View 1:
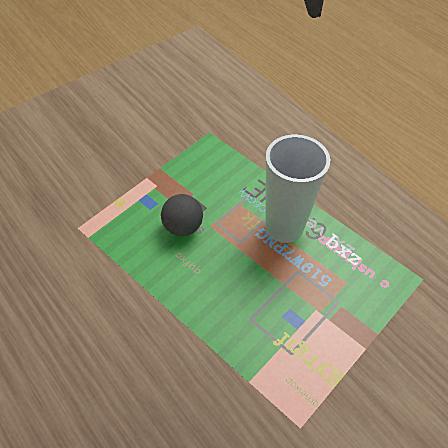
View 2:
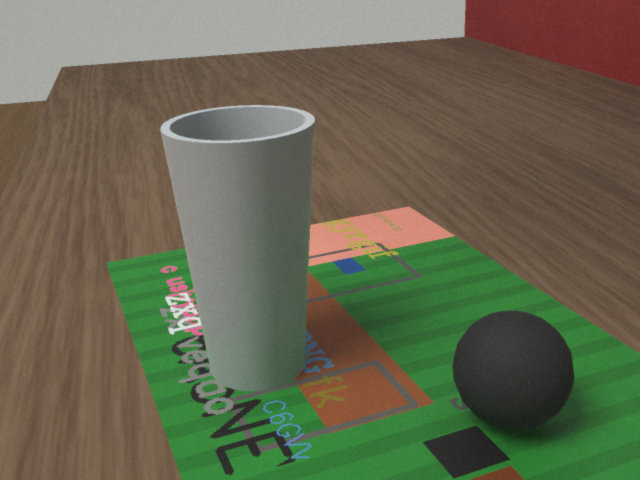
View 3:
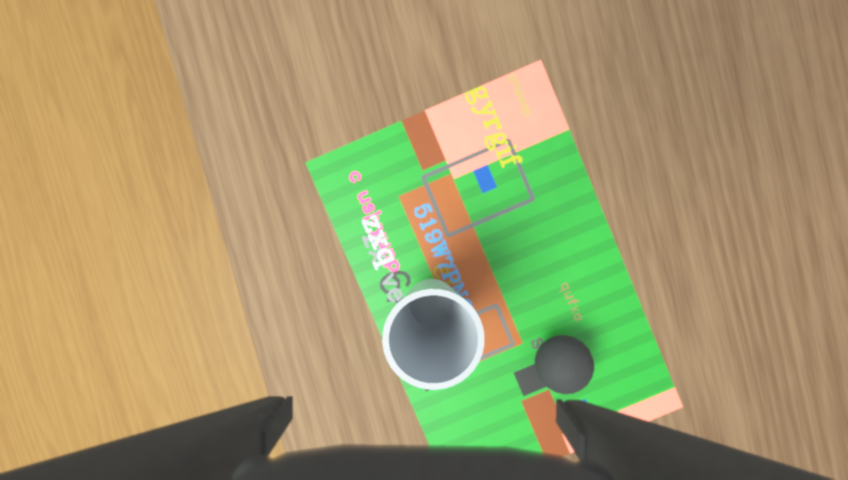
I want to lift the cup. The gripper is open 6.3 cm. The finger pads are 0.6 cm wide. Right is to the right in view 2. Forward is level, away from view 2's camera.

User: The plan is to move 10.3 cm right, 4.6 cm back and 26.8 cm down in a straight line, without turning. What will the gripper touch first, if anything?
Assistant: The cup
